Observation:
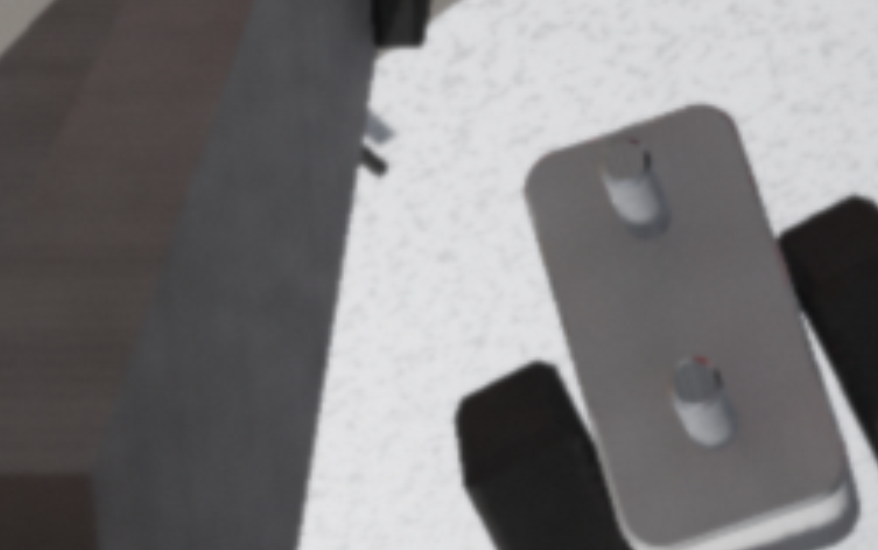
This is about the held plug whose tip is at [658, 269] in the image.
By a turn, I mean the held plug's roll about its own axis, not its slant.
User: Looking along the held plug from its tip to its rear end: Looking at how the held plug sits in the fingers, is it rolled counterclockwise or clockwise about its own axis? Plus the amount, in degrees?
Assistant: Clockwise, 9°
